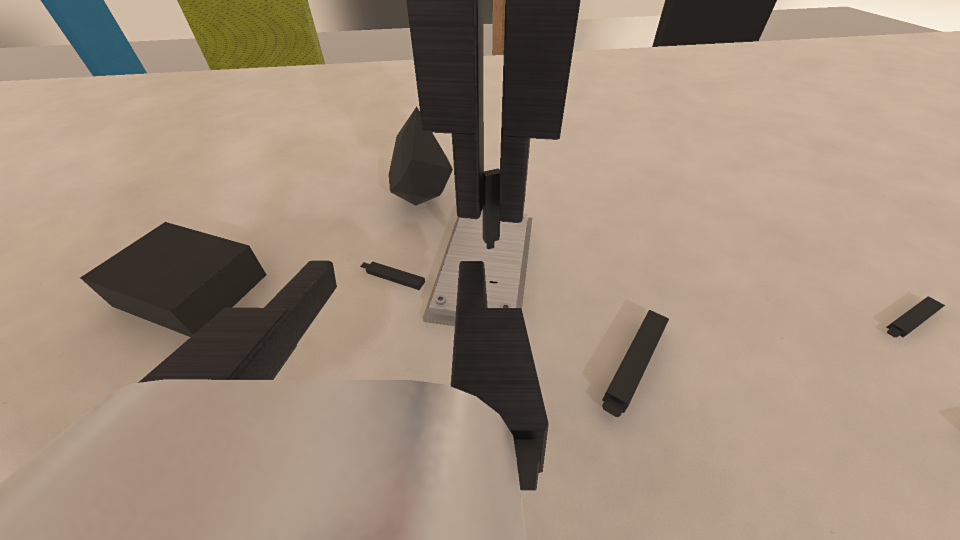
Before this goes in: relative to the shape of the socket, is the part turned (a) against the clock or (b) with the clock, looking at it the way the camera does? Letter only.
a
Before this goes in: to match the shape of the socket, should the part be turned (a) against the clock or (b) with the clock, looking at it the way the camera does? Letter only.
b
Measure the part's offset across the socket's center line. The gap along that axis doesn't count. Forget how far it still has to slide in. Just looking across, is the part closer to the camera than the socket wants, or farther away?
closer
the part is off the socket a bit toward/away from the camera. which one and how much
toward, 3.1 mm
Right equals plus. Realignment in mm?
1.7 mm
